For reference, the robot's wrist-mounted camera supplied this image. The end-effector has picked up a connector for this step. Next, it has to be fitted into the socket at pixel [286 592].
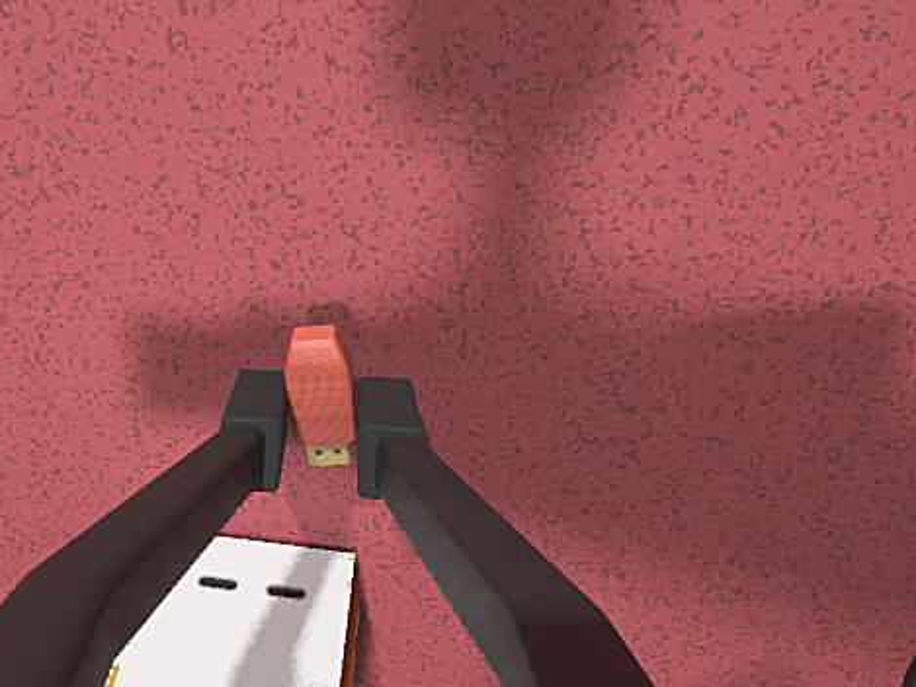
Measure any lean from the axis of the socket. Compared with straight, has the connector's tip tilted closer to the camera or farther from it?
Closer to the camera.

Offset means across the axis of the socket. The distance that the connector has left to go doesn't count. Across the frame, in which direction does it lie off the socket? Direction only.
right

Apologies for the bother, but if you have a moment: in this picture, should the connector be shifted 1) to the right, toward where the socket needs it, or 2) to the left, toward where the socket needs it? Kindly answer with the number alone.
2

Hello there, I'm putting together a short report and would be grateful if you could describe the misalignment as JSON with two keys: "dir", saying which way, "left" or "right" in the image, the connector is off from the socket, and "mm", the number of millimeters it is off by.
{"dir": "right", "mm": 7.7}

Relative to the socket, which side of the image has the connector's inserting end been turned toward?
Right

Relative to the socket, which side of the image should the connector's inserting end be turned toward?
Left

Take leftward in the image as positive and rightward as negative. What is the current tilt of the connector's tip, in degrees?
-8.9°

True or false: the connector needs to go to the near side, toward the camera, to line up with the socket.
False

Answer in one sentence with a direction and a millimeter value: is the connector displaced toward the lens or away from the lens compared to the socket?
It is displaced 4.2 mm toward the lens.
